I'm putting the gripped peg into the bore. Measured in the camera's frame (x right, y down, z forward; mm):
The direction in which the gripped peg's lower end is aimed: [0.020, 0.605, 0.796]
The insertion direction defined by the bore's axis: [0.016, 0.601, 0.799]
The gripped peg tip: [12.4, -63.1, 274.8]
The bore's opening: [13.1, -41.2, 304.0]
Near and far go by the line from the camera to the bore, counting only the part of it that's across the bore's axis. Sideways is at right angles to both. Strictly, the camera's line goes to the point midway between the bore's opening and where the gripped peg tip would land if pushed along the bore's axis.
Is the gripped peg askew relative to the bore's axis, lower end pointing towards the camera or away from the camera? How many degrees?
0 degrees

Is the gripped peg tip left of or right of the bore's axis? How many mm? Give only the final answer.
left, 0.1 mm

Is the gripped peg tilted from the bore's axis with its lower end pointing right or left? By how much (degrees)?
0 degrees
